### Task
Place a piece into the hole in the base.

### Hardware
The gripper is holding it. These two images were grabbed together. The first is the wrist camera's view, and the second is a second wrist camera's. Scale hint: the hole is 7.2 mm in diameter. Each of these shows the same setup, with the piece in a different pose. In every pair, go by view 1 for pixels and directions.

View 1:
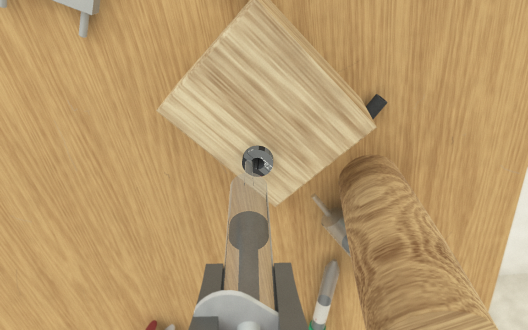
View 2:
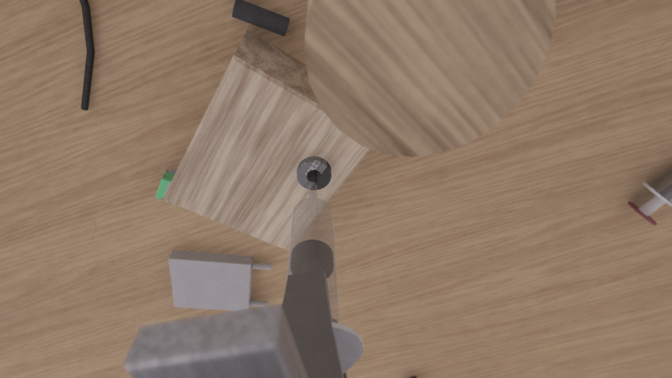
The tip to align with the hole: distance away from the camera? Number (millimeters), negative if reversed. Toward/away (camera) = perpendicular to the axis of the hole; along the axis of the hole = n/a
+1.0

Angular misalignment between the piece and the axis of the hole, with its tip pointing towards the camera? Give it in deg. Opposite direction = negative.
0

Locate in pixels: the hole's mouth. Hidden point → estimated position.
(257, 163)

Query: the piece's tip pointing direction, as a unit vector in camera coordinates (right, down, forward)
[-0.04, -0.53, 0.85]

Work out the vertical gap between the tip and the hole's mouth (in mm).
1.9 mm

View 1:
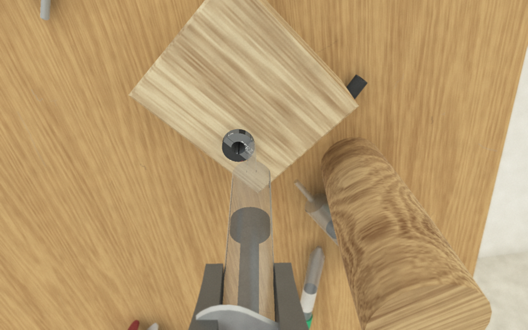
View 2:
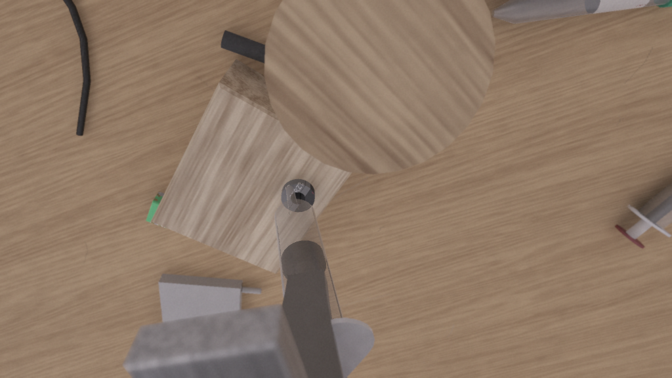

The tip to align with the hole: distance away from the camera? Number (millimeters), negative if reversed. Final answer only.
+2.6

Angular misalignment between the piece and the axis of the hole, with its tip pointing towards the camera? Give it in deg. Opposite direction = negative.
+9

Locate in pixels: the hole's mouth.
(238, 147)

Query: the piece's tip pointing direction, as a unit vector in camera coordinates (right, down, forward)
[-0.02, -0.65, 0.76]

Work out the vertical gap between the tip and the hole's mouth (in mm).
1.2 mm

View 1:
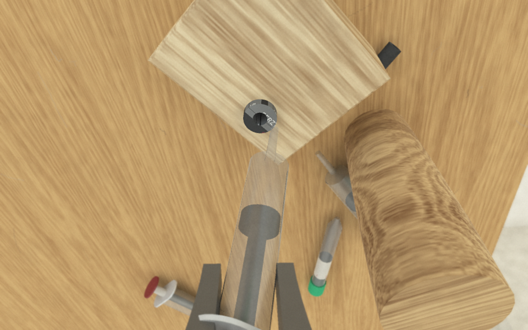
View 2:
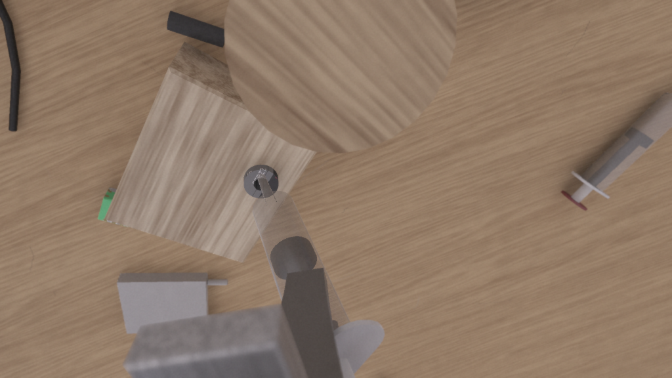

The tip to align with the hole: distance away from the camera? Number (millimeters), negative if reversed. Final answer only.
-1.9

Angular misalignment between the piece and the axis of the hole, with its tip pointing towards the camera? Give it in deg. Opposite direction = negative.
+11

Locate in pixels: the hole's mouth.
(260, 119)

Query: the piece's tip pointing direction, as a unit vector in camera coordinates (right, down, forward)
[0.12, -0.75, 0.65]

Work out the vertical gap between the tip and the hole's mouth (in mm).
5.5 mm

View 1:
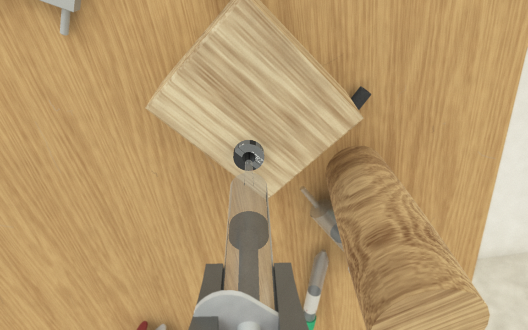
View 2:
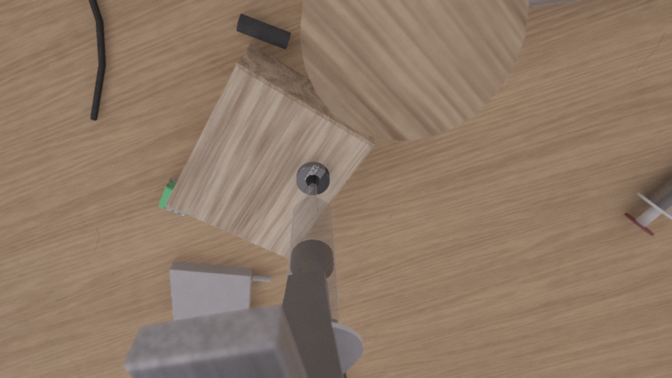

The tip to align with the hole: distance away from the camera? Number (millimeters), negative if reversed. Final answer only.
0.0

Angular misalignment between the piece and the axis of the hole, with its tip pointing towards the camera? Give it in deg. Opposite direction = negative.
0

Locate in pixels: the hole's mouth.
(248, 157)

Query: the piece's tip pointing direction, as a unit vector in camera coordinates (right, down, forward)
[-0.04, -0.53, 0.85]

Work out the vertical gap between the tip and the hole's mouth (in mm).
5.1 mm

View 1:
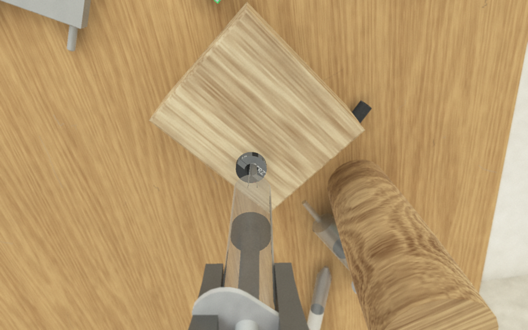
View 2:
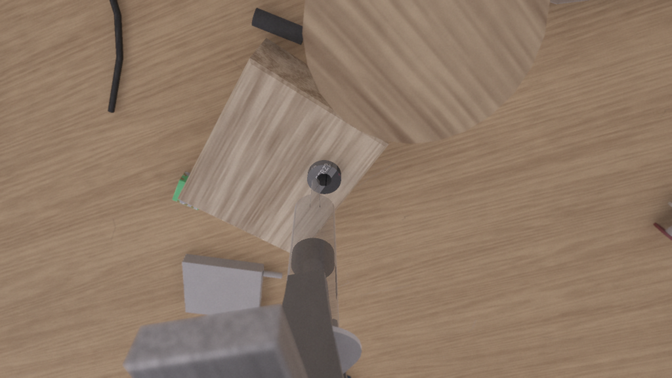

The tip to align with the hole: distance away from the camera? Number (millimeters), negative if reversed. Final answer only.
+3.7

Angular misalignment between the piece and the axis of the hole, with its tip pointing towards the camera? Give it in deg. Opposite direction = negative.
+2

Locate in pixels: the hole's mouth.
(251, 169)

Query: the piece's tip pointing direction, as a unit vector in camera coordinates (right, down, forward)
[-0.02, -0.50, 0.86]

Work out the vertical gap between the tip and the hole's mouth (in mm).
2.5 mm
